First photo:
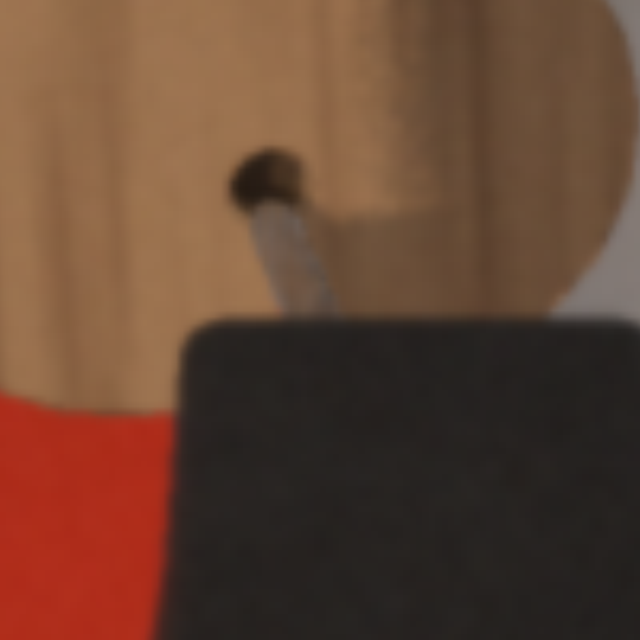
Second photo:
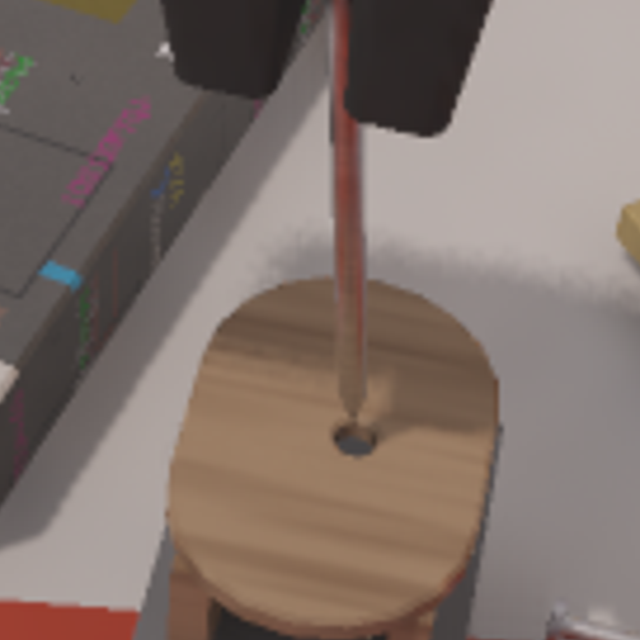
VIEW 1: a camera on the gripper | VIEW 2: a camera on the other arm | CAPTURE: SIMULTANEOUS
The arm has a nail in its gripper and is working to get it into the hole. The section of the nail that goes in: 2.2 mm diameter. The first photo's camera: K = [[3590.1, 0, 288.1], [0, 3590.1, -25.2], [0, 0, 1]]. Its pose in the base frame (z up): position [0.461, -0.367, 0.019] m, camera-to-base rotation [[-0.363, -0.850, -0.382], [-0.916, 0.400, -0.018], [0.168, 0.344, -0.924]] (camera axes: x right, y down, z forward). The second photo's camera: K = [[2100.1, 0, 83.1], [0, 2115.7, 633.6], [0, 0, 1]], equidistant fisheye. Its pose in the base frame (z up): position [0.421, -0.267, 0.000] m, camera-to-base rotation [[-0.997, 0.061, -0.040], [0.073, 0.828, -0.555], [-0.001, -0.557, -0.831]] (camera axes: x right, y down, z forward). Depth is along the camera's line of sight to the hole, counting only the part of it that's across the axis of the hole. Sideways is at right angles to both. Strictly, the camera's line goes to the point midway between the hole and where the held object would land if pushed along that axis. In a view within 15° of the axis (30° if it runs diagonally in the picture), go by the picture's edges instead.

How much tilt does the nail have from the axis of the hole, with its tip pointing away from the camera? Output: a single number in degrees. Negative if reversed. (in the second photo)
1.4
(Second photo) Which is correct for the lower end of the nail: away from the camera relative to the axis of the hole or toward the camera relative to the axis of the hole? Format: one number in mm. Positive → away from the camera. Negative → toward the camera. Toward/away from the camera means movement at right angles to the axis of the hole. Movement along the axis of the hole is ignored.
-0.5
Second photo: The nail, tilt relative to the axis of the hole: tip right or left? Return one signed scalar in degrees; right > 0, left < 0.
6.1
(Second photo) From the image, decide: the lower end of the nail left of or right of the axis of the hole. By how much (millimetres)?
0.4 mm left
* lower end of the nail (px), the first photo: (265, 204)
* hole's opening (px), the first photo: (269, 189)
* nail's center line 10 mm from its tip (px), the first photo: (297, 281)
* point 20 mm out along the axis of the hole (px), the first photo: (354, 397)
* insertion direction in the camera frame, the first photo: [-0.17, -0.34, 0.92]
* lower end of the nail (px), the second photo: (352, 420)
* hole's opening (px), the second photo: (356, 436)
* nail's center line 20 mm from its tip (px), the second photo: (349, 231)
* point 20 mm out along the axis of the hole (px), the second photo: (385, 250)
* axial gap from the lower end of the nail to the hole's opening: 2.4 mm
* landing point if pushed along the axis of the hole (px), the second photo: (349, 440)
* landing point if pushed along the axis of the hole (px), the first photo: (256, 181)
